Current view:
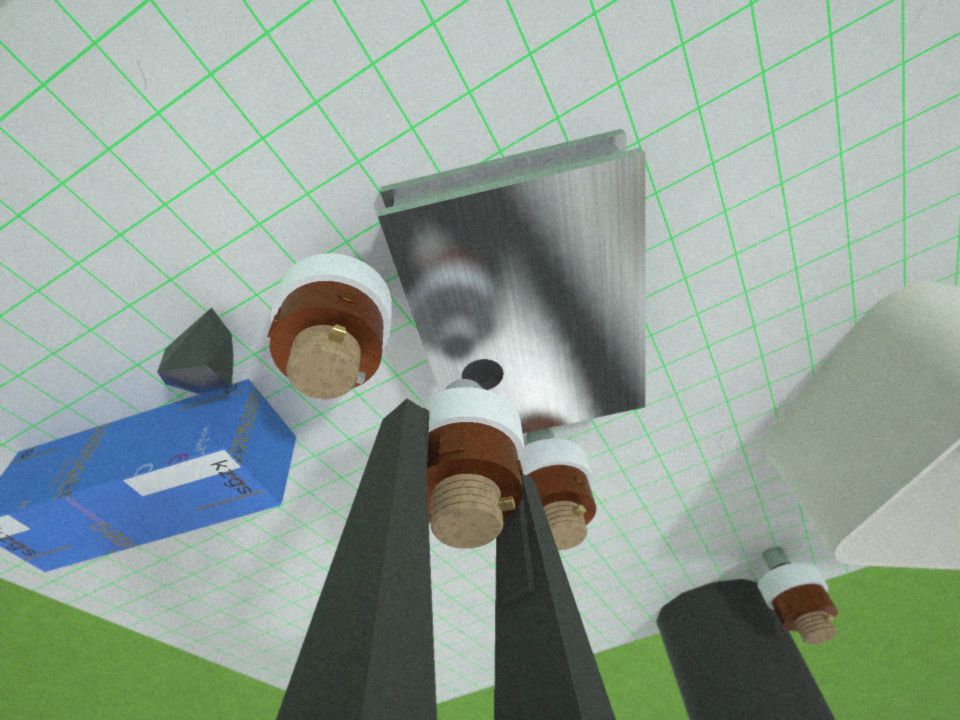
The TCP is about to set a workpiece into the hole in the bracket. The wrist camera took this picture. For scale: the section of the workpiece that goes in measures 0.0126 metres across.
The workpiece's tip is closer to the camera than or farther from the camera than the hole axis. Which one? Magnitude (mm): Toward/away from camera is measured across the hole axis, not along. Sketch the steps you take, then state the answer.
Tip at (463, 393), hole at (482, 375)
Gap along the axis ≈ 11.6 mm
Pushed straight in, it lands at (461, 369)
Its miss has a component of 8.6 px closer to the camera
Scale that way ≈ 2.25 px/mm
Offset = 8.6 / 2.25 = 3.8 mm
Answer: closer, 3.8 mm
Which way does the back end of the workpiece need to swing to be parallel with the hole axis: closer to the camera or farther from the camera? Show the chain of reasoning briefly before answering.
If it were straight, the workpiece would be seen about 43° from end-on
It's seen about 41° from end-on
Its back end leans 43 - 41 = 2° closer to the camera, so its tip points farther from the camera
Answer: farther
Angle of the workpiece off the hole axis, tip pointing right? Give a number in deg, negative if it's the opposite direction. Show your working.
Tip at (463, 393)
30 mm back along its center line: (465, 466)
If it were straight, that would be at (472, 469)
The difference has a component of 6.1 px left
At about 3.69 px/mm, that's 6.1 / 3.69 = 1.7 mm
Its back end leans asin(1.7 / 30) = 3° that way, so its tip points right
Answer: 3
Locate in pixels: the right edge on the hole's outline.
(503, 372)
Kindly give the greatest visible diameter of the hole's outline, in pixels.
43 px
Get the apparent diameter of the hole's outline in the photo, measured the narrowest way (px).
32 px
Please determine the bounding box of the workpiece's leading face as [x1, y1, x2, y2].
[444, 379, 482, 407]
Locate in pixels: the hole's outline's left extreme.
(461, 378)
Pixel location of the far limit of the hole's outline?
(484, 390)
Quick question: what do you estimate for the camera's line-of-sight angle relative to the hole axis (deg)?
42°
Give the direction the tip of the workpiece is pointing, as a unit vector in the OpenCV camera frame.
[-0.04, -0.61, 0.79]
